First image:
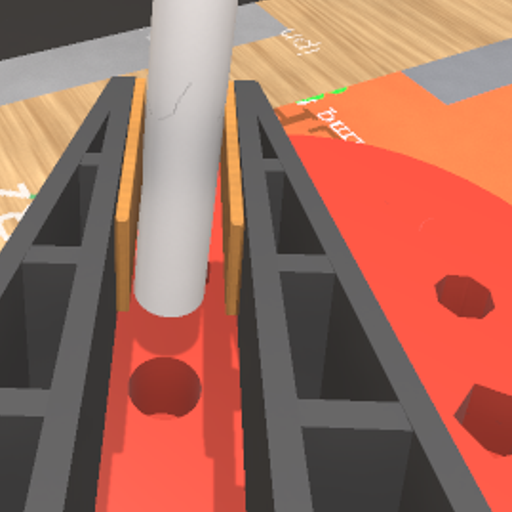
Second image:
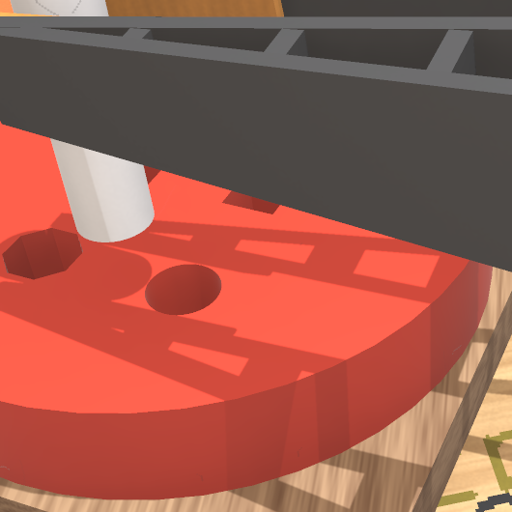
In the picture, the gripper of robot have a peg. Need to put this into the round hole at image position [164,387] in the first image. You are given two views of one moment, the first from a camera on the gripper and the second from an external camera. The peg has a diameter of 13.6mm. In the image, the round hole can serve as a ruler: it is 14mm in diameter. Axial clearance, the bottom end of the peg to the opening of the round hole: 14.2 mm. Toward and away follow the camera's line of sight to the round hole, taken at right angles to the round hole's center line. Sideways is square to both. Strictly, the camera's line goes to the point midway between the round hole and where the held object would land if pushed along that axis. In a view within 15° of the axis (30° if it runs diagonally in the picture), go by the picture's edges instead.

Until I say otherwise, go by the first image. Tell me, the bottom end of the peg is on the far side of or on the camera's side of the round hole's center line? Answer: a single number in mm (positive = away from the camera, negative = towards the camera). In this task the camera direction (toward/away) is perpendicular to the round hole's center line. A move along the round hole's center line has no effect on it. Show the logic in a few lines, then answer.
The first image: tip at (169, 290), round hole at (164, 387)
The second image: tip at (115, 219), round hole at (183, 288)
Let g be the gap along the axis, d the offset away from the first image's camera, and s the offset to the right in the first image
s ≈ -0.1 mm
In the first image it looks 17.2 mm out along the axis: 0.61 g + 0.79 d = 17.2
In the second image it looks -9.0 mm across the axis (right is positive): -0.83 d + 0.56 s = -9.0
Solving: g = 14.2 mm, d = 10.8 mm
Answer: 10.8

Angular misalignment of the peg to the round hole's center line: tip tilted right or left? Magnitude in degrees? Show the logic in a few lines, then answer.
Tip at (169, 290)
50 mm back along its center line: (189, 66)
If it were straight, that would be at (179, 71)
The difference has a component of 9.3 px right
At about 6.04 px/mm, that's 9.3 / 6.04 = 1.5 mm
Its tail end leans asin(1.5 / 50) = 2° that way, so its tip points left
Answer: 2° left

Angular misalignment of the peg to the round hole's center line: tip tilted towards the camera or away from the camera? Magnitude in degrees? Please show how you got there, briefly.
Tip at (169, 290)
50 mm back along its center line: (189, 66)
If it were straight, that would be at (179, 71)
The difference has a component of 5.2 px away from the camera
At about 3.25 px/mm, that's 5.2 / 3.25 = 1.6 mm
Its tail end leans asin(1.6 / 50) = 2° that way, so its tip points towards the camera
Answer: 2° towards
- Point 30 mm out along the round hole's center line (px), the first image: (170, 271)
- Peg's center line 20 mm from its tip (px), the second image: (90, 122)
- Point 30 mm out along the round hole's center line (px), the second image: (155, 156)
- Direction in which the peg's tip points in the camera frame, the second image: [0.01, 0.78, 0.63]
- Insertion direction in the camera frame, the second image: [-0.01, 0.75, 0.66]
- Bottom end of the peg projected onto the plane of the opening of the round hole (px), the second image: (130, 278)
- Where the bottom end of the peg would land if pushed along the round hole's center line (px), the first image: (166, 341)
